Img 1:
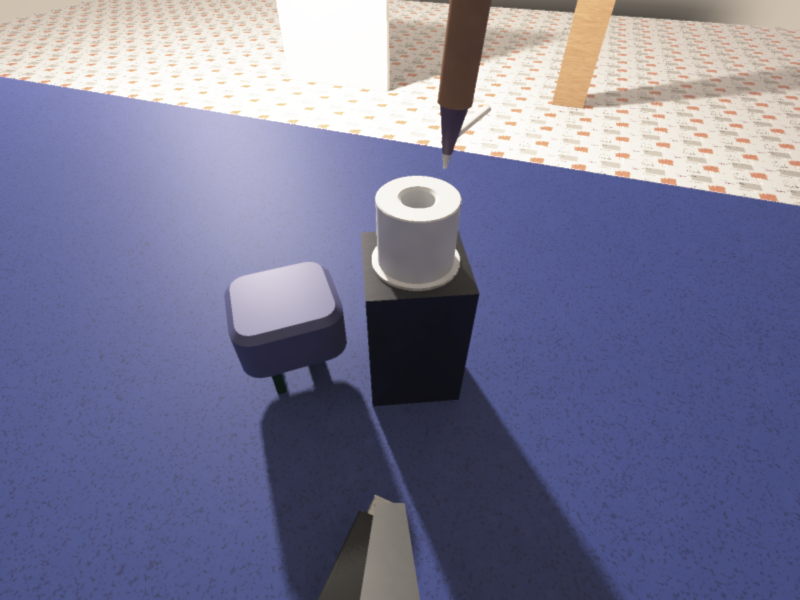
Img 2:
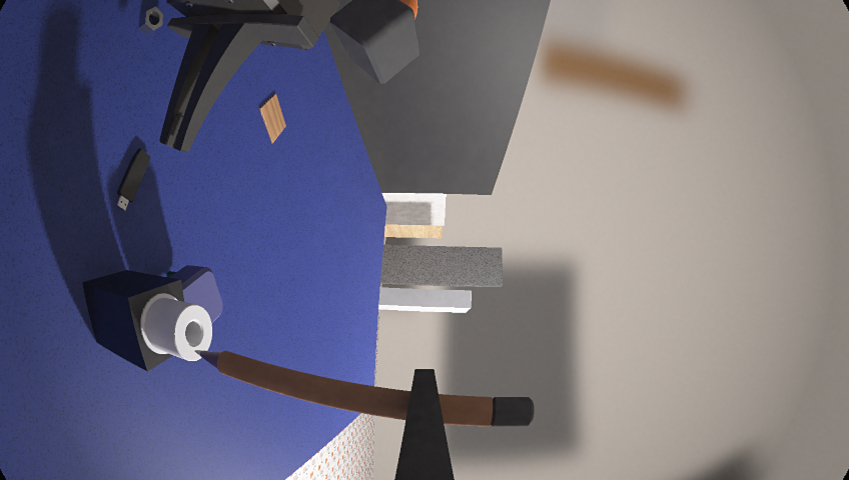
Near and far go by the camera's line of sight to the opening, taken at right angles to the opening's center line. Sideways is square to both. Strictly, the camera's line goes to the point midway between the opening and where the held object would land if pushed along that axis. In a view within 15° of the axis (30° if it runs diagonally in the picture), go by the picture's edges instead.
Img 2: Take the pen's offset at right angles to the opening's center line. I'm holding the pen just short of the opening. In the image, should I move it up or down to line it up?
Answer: up

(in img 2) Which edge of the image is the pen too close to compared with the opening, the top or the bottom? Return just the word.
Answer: bottom

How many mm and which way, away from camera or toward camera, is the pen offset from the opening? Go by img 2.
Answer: 4.7 mm toward the camera.

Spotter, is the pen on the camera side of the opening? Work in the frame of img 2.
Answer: Yes

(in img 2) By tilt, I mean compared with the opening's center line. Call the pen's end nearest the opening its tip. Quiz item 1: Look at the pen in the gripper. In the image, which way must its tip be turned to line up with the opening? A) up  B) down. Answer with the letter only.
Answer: B

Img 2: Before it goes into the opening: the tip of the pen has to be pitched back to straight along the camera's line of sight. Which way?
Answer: Toward the lens

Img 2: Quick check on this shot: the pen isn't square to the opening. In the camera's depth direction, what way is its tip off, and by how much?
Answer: Away from the camera, 2°

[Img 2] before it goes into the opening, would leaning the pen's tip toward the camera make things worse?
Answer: no
